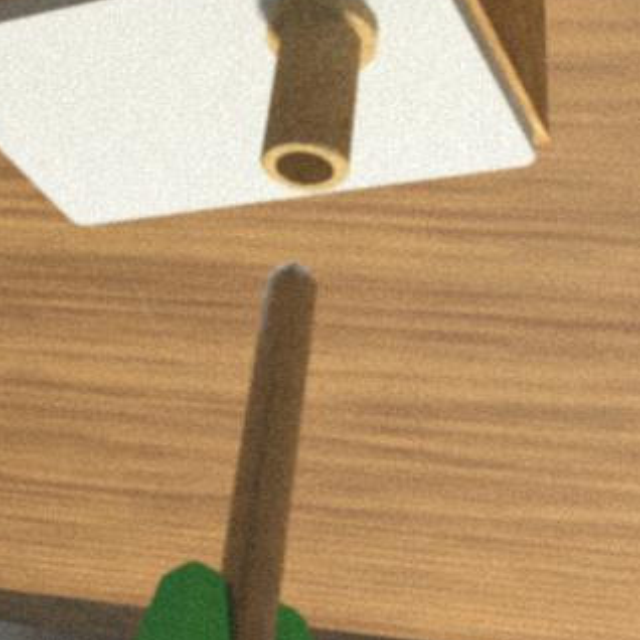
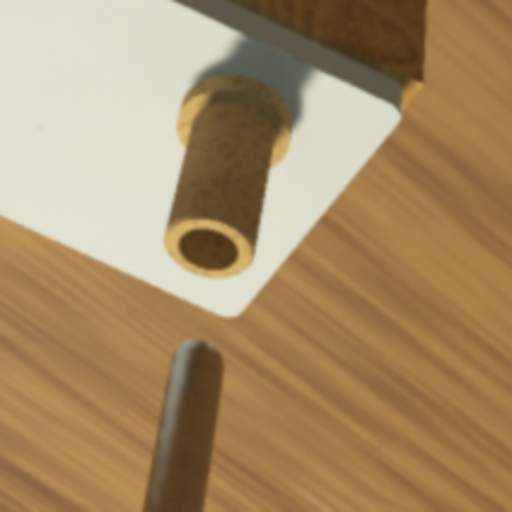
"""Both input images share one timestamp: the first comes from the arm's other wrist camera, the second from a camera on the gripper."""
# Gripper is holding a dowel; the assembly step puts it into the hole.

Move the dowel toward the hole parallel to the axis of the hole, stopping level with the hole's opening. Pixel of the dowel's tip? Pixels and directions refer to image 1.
(308, 161)

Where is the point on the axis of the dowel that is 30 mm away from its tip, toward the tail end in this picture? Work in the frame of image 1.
(255, 543)

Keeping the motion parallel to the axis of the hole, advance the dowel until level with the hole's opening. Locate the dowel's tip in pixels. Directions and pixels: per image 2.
(220, 247)

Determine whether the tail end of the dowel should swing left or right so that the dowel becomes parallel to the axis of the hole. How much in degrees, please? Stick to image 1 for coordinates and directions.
0°

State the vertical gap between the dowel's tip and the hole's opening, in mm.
14.2 mm

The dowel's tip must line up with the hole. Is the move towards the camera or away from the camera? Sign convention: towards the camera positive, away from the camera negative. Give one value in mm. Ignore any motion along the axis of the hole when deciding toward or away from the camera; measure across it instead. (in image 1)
-1.6

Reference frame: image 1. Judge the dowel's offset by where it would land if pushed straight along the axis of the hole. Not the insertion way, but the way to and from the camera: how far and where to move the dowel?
1.6 mm farther from the camera

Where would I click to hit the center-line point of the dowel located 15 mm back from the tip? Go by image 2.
(180, 466)

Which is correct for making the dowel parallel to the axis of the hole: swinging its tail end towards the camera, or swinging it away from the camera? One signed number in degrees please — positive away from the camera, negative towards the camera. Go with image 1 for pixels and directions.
3

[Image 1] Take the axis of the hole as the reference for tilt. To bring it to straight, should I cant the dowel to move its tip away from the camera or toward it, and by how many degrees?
Tip toward the camera, 3°

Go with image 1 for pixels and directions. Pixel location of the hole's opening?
(304, 168)

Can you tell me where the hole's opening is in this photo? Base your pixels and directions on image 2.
(208, 249)

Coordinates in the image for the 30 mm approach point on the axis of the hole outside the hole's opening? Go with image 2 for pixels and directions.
(160, 477)

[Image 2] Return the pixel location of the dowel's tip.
(200, 346)

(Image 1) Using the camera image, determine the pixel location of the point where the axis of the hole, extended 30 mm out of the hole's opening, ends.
(272, 409)

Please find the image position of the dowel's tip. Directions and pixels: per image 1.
(294, 267)
